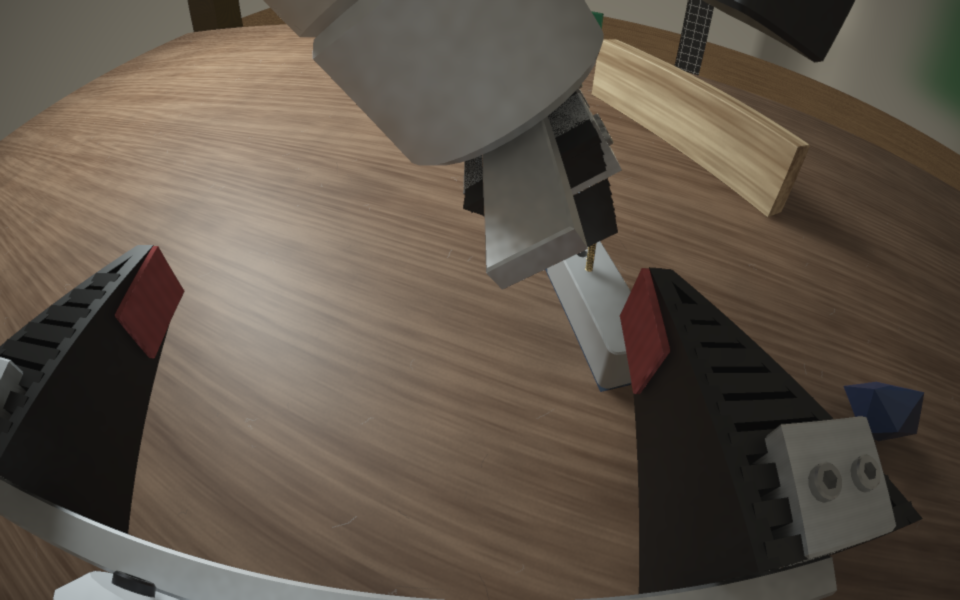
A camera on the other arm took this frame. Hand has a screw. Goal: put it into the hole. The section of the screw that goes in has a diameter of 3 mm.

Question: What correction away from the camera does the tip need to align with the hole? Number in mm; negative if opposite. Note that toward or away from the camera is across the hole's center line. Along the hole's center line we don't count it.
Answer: 9

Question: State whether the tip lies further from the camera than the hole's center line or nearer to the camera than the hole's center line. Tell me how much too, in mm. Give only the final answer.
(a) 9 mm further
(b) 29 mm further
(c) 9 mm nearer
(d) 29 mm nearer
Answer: c

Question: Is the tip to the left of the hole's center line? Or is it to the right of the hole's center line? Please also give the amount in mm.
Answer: Right, 4 mm

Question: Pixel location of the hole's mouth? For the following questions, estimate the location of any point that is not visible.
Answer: (582, 253)

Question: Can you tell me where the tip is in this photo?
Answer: (589, 269)

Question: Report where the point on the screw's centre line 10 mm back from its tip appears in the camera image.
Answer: (591, 248)

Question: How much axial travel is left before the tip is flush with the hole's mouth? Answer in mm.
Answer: 0 mm

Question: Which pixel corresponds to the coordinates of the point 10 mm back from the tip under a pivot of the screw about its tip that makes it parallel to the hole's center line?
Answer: (592, 249)

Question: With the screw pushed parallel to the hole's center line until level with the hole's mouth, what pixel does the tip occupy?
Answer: (588, 269)
